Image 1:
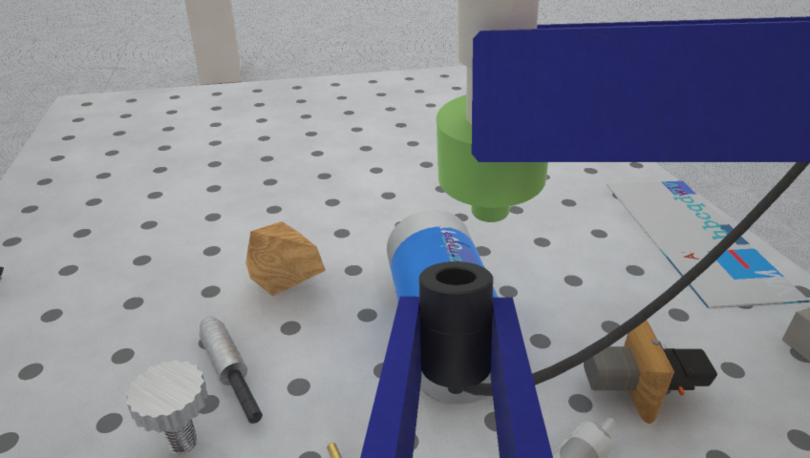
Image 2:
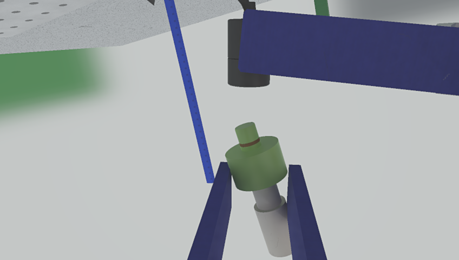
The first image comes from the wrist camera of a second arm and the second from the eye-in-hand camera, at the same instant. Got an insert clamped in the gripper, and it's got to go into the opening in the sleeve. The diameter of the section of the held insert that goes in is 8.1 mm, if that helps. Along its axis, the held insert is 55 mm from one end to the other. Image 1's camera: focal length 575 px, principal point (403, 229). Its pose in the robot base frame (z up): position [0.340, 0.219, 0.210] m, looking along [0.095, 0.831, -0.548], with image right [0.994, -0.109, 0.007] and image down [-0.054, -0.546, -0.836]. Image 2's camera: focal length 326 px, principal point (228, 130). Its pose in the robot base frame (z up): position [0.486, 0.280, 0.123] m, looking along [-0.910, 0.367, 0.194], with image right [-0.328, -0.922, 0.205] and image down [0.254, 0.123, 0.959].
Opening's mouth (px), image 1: (455, 275)
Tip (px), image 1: (490, 211)
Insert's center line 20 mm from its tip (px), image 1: (493, 127)
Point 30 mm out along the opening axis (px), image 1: (456, 141)
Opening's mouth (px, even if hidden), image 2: (248, 84)
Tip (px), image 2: (244, 125)
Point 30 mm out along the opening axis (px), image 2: (247, 156)
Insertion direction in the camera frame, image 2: [0.00, -0.96, -0.28]
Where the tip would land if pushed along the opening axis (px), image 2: (245, 87)
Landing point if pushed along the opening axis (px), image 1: (488, 274)
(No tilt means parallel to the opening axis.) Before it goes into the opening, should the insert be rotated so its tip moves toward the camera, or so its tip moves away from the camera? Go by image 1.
It should be rotated so its tip moves toward the camera.
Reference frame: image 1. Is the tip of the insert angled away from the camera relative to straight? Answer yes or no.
yes
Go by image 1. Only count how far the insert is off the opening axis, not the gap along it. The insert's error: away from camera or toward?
Away from the camera.
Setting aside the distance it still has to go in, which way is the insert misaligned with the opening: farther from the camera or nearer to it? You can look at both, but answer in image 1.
Farther
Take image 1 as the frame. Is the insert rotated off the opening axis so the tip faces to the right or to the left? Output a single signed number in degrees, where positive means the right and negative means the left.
0
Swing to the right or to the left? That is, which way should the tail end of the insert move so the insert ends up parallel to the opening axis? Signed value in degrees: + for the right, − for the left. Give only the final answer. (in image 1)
0
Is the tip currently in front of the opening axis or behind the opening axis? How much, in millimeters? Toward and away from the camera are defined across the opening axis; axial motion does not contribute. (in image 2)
7.1 mm in front
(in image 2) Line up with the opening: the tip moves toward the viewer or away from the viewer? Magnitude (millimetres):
7.1 mm away
